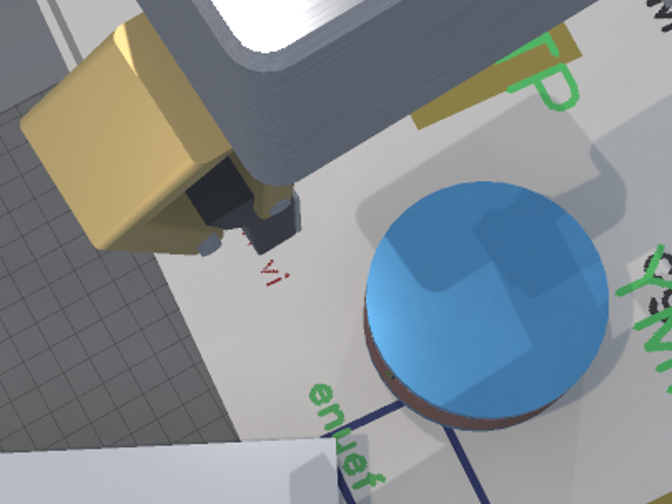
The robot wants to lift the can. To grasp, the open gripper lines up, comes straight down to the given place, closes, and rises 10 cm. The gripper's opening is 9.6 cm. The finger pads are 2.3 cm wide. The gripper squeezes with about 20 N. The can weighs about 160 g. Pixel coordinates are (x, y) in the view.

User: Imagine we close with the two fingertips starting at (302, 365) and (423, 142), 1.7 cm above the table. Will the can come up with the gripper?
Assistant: No
